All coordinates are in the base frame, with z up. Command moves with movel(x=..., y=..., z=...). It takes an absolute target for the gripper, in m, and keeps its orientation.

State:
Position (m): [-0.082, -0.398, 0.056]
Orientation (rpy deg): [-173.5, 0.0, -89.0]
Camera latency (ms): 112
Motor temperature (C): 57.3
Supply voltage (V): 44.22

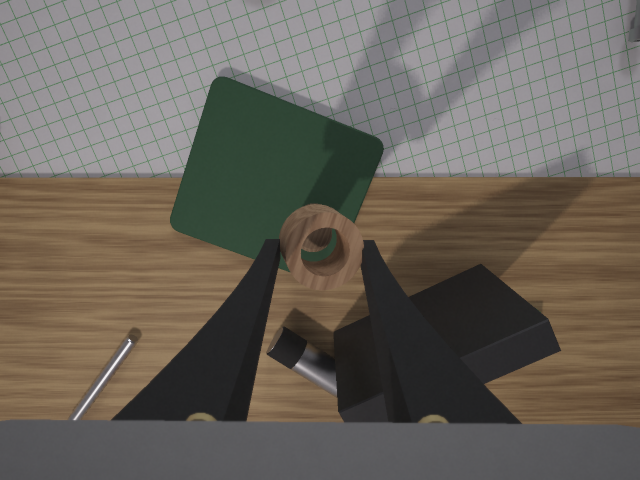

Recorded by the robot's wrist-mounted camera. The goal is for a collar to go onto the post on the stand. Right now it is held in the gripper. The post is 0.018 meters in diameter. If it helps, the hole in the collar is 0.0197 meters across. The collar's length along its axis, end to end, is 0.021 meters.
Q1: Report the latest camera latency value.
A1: 112 ms

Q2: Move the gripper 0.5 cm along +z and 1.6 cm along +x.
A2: movel(x=-0.066, y=-0.398, z=0.061)
